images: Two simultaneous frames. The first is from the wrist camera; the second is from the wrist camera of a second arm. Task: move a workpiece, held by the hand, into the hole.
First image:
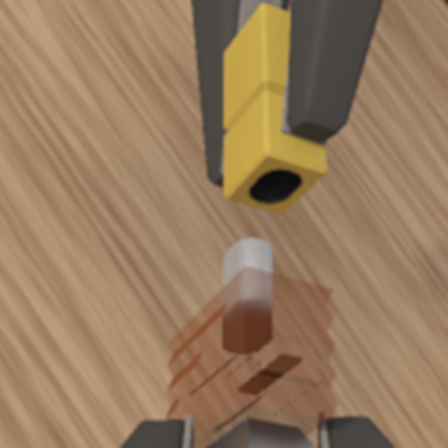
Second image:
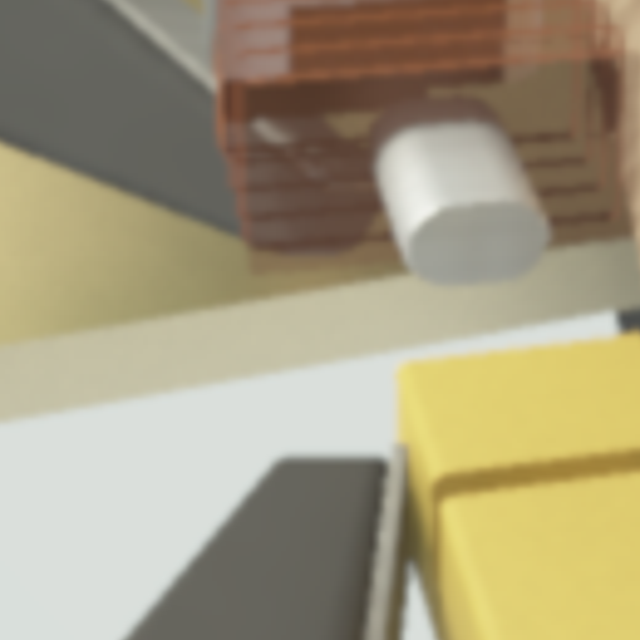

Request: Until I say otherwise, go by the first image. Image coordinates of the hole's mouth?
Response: (275, 187)
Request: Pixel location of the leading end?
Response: (247, 252)
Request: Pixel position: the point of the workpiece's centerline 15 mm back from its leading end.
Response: (246, 378)
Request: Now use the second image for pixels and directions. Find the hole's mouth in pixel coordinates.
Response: (522, 429)
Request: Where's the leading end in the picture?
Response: (477, 243)
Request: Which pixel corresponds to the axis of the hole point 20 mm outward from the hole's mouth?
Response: (437, 214)
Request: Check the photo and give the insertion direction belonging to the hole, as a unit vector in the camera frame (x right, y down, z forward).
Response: [0.23, 0.40, -0.89]
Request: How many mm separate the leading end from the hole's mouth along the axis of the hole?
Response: 10 mm
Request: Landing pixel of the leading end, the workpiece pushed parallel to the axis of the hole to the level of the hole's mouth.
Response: (523, 352)
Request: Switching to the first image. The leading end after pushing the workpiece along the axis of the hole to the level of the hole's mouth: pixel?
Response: (247, 178)
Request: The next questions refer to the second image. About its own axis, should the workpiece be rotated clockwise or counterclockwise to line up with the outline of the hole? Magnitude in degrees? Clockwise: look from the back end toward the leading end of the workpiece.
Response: 1 degree clockwise
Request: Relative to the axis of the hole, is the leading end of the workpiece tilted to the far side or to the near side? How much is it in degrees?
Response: 1 degree to the far side
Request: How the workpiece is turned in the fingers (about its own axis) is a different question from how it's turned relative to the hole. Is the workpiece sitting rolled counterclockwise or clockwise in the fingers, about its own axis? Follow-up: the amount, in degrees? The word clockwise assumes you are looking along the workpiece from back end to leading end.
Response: 28 degrees clockwise
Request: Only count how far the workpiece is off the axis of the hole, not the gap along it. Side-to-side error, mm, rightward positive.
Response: 1 mm
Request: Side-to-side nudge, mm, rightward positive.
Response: -1 mm
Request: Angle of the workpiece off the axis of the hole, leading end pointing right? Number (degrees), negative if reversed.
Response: 0
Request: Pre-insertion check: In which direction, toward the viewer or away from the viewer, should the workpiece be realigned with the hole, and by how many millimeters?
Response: Away from the viewer, 3 mm
